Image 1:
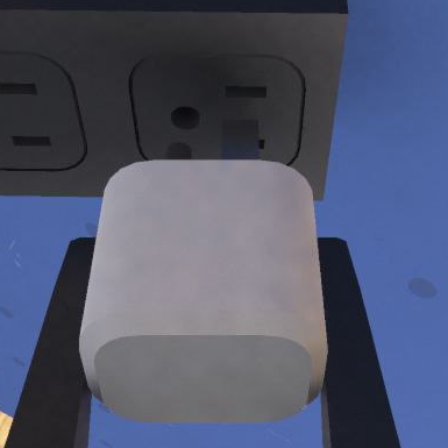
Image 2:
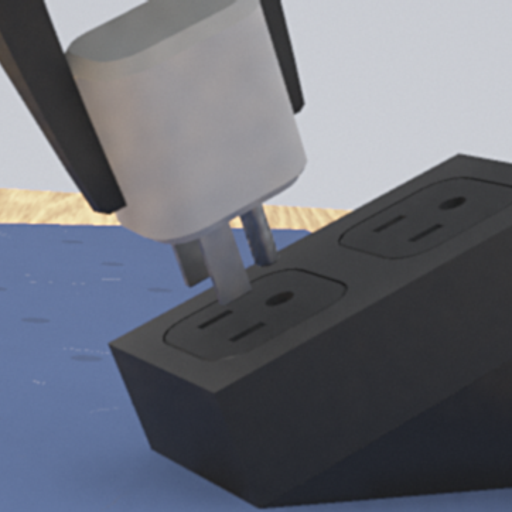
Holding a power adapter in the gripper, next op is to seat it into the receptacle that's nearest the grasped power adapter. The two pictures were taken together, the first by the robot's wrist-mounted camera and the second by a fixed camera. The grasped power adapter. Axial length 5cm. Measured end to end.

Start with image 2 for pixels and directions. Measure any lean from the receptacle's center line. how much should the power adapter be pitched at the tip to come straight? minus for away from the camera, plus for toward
+6°
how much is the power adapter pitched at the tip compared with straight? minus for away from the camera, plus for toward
-6°
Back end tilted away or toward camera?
toward
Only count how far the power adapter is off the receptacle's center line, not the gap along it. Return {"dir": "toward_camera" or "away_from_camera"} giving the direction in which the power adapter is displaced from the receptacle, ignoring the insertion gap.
{"dir": "away_from_camera"}
